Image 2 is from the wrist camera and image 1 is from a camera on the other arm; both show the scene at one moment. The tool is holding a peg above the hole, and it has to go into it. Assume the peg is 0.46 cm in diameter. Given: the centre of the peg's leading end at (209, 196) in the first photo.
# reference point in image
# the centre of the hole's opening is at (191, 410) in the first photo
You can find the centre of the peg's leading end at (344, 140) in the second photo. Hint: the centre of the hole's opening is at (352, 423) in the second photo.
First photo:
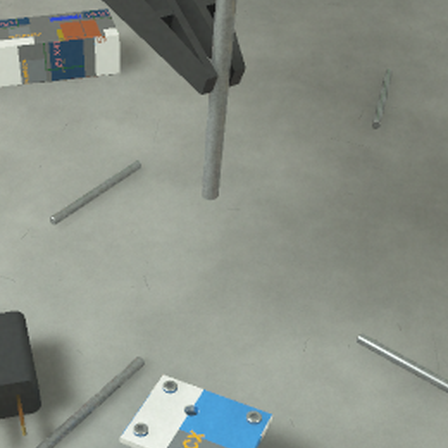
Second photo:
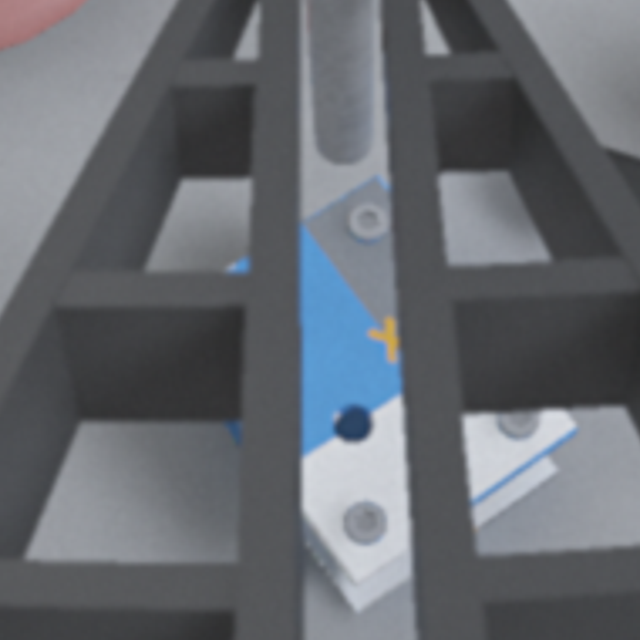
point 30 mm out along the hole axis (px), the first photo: (196, 349)
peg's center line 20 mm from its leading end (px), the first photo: (215, 124)
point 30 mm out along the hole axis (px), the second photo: (349, 355)
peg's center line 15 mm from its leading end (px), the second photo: (341, 50)
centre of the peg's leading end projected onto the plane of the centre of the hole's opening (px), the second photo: (353, 422)
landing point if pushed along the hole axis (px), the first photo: (191, 410)
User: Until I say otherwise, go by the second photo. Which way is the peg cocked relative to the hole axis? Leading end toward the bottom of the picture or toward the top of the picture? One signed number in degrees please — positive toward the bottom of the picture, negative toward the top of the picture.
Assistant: 0
